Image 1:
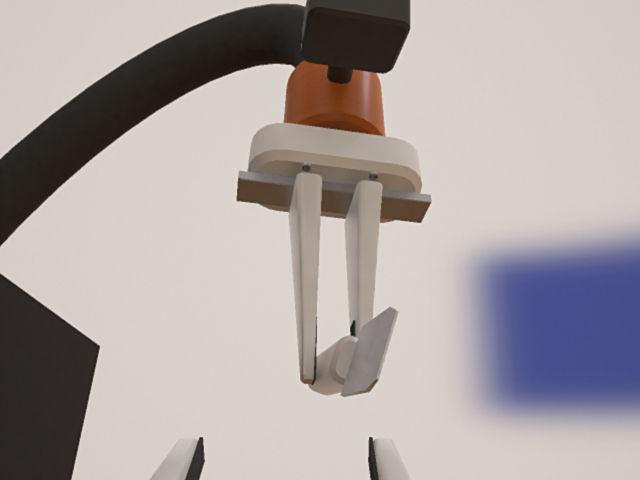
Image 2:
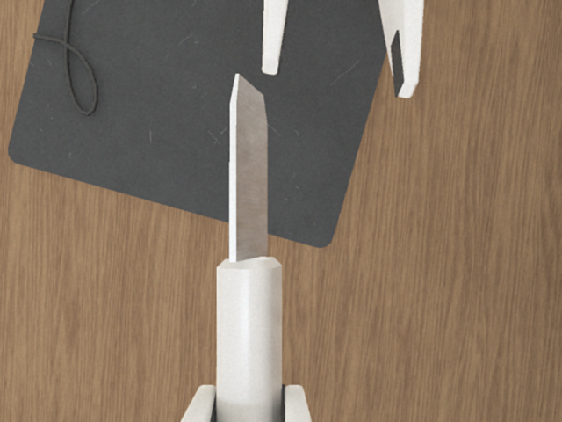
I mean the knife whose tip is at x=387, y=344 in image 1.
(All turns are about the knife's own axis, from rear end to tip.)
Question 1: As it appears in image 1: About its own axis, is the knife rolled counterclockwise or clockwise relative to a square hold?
Clockwise
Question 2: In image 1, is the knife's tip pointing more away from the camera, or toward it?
Toward
